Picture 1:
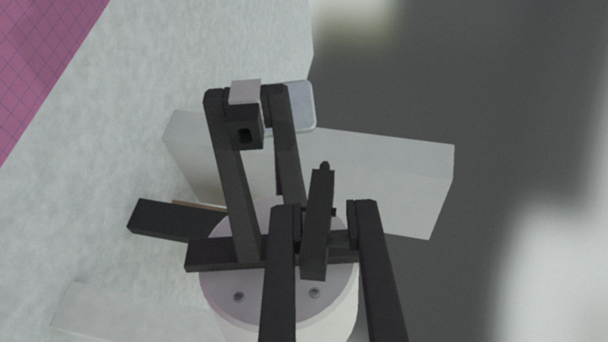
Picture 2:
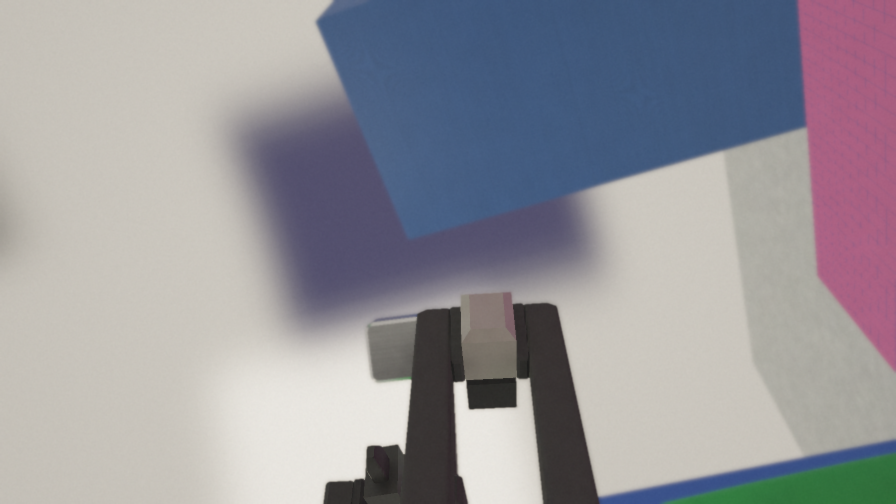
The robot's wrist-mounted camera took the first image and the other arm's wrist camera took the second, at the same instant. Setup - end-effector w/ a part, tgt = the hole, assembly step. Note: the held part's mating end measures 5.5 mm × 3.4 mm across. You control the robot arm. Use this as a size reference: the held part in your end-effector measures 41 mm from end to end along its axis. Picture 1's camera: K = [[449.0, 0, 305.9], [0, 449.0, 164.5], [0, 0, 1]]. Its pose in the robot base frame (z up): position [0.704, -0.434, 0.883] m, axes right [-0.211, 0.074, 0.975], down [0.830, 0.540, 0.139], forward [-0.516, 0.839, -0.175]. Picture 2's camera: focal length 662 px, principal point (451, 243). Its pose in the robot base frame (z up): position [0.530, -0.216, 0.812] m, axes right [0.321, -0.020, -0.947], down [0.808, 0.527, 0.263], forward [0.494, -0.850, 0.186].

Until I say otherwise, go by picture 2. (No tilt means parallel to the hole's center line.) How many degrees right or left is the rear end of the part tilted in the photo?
8° right.
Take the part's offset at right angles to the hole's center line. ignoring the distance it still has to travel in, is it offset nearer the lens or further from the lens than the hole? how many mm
nearer the lens, 10.0 mm
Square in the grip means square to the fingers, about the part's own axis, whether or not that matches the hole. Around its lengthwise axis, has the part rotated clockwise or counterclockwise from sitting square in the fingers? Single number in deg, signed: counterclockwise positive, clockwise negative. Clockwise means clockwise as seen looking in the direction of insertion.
-2
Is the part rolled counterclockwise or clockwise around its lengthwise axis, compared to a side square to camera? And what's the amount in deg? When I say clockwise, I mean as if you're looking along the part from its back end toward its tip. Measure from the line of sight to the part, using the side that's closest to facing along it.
counterclockwise, 29°
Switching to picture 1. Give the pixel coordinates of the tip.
(325, 163)
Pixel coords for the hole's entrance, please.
(244, 136)
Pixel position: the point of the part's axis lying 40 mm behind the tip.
(312, 267)
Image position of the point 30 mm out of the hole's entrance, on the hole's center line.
(236, 210)
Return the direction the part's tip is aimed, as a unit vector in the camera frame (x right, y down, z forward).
[0.12, -0.72, 0.69]
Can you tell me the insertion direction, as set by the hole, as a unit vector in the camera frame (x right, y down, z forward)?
[-0.02, -0.71, 0.70]
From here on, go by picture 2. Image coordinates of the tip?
(370, 451)
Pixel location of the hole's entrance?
(491, 384)
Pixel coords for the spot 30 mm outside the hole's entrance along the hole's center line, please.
(495, 455)
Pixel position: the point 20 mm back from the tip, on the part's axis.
(397, 496)
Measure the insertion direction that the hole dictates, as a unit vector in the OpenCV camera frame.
[-0.08, -0.73, -0.68]
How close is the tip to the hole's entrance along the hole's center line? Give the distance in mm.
0.5 mm
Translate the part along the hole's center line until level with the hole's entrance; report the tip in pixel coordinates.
(369, 450)
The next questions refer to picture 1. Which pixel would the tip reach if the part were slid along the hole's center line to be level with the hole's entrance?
(325, 162)
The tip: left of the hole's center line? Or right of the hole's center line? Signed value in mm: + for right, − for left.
+26.5
